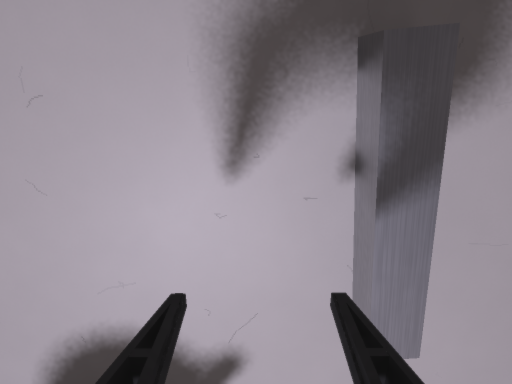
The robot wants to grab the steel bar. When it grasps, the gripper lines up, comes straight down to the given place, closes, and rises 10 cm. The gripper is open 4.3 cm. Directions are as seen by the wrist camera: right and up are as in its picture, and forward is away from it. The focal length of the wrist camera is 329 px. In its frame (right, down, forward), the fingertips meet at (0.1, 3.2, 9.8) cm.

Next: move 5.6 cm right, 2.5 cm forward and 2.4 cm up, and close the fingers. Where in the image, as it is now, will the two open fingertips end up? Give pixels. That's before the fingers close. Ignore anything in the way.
(350, 213) and (465, 212)

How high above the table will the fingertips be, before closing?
1.9 cm

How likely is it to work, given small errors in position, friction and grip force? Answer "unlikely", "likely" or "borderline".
likely

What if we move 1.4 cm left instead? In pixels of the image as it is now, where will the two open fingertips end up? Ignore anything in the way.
(141, 299) and (285, 299)

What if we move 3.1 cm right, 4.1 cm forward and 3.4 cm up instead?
(280, 186) and (382, 186)
